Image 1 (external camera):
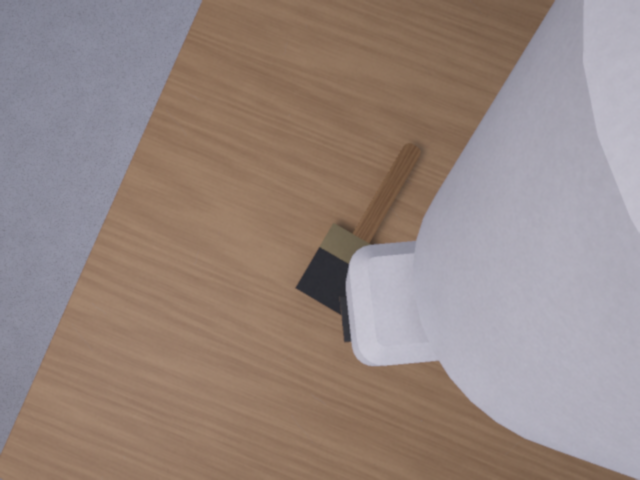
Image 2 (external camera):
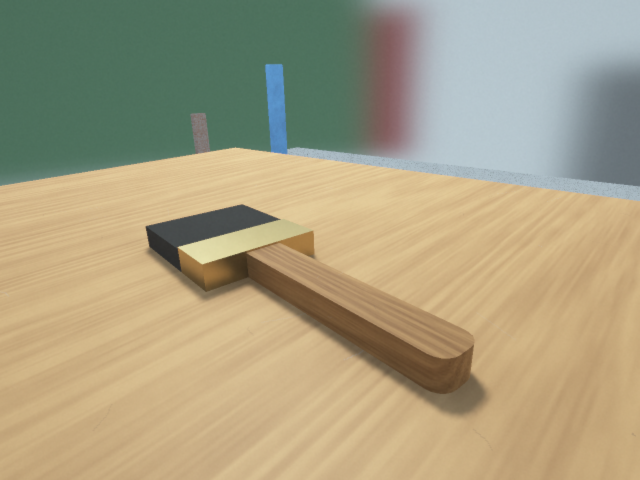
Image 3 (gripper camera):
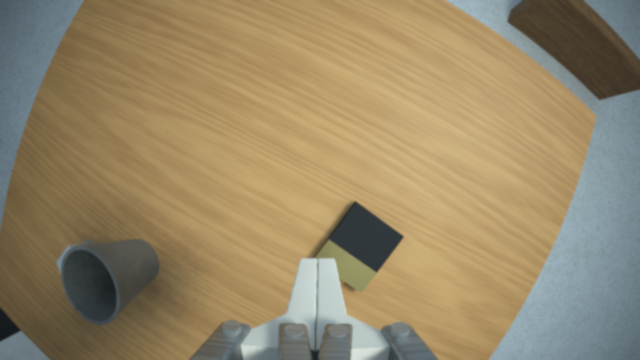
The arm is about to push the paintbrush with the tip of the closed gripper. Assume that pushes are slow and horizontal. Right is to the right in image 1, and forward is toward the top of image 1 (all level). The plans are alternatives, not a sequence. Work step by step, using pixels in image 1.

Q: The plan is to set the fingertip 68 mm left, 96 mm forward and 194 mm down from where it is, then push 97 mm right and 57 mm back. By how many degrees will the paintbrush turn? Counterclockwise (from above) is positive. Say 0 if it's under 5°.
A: Center of mass: [357, 243]
Path: [313, 202] to [415, 261]
Looking along the push, its line passes 13 mm left of the center of mass.
Pushing on the left turns it clockwise.
Answer: -44

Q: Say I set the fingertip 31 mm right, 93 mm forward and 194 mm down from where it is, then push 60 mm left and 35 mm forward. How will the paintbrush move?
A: Center of mass: [357, 243]
Path: [416, 206] to [354, 170]
Looking along the push, its line passes 60 mm right of the center of mass.
Pushing on the right turns it counterclockwise.
Answer: It slides, and turns counterclockwise by about 30° (seen from above).

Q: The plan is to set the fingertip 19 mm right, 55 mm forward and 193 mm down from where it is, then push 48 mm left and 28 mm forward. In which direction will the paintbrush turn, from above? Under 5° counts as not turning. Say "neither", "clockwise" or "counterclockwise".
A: Center of mass: [357, 243]
Path: [404, 245] to [354, 216]
Looking along the push, its line passes 21 mm right of the center of mass.
Pushing on the right turns it counterclockwise.
Answer: counterclockwise
